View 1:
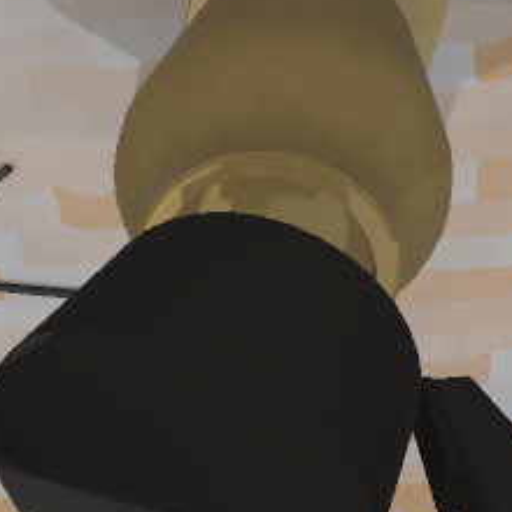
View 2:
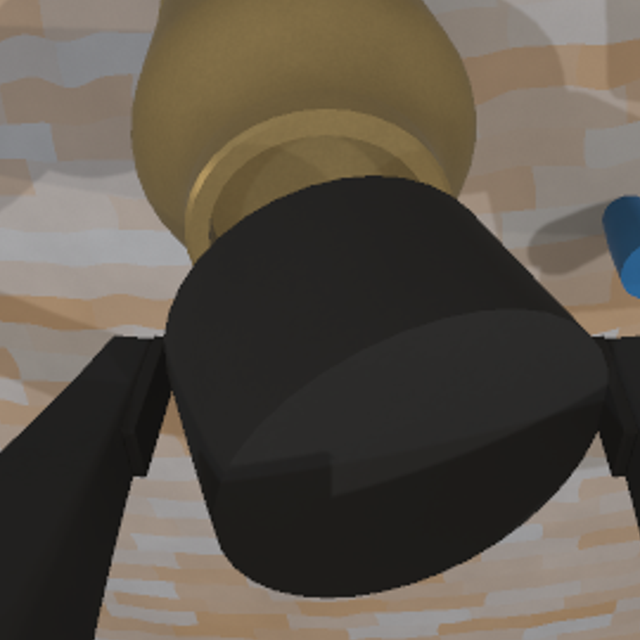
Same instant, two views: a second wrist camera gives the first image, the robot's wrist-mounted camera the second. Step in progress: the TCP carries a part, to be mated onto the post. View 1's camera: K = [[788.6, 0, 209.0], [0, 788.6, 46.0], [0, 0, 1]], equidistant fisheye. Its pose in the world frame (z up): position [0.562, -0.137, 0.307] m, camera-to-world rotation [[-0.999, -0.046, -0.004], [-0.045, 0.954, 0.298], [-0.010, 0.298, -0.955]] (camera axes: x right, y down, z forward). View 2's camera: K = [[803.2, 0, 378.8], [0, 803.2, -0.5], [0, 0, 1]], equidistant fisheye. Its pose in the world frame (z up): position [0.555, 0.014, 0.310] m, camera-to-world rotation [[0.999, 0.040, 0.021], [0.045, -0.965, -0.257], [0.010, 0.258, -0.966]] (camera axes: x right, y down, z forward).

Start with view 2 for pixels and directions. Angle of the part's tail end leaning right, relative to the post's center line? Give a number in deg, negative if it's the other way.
13
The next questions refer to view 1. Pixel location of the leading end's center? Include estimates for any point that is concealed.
(249, 366)
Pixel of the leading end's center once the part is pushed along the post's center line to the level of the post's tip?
(265, 277)
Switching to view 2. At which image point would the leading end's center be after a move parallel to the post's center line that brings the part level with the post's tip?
(322, 233)
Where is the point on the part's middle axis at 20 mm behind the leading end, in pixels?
(393, 420)
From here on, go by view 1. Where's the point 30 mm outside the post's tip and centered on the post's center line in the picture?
(245, 384)
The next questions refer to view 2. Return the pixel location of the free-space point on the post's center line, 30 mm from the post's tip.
(342, 349)
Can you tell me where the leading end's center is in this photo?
(338, 327)
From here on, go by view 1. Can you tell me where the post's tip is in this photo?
(265, 276)
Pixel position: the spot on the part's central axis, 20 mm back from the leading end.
(195, 451)
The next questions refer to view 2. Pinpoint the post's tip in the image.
(321, 235)
